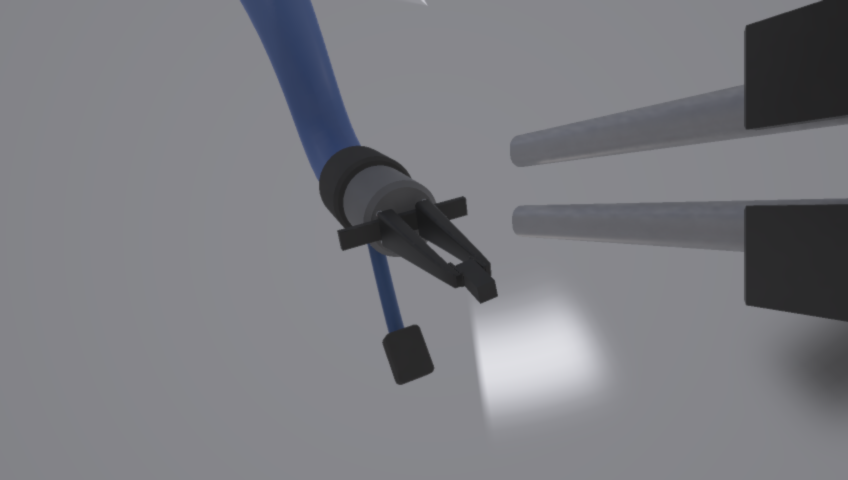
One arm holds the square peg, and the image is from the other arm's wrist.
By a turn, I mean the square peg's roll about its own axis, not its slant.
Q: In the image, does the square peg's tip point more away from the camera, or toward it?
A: toward

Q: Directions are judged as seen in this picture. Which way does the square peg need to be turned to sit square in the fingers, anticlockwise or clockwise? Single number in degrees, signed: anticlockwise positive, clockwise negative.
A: -7
